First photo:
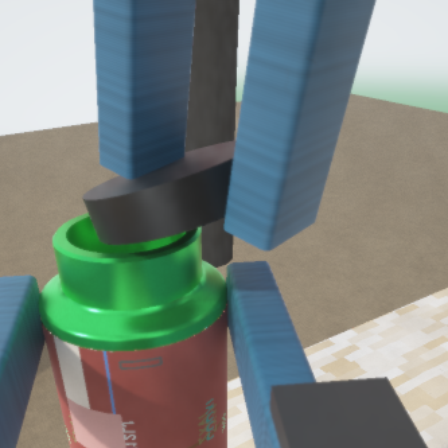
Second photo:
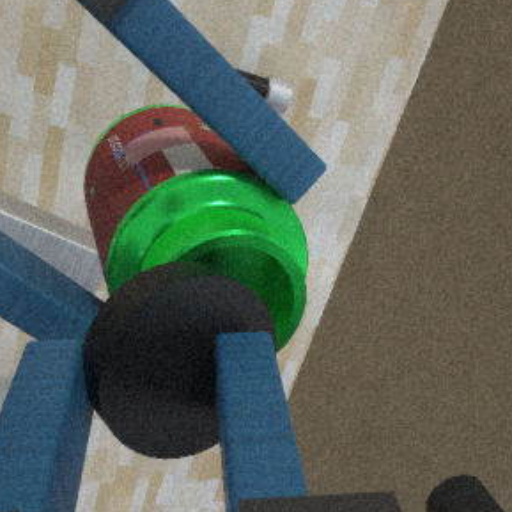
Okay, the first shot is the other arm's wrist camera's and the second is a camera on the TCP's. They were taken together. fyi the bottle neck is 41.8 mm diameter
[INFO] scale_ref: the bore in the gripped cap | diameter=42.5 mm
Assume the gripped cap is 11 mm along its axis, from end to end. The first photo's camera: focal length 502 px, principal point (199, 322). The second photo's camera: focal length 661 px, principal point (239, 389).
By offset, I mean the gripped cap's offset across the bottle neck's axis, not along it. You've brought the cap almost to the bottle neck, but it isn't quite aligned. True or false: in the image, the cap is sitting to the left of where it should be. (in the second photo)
True

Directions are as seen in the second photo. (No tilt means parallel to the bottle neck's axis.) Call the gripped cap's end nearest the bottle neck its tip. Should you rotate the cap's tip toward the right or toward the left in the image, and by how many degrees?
Toward the right, 16°

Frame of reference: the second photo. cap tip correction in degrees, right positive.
16
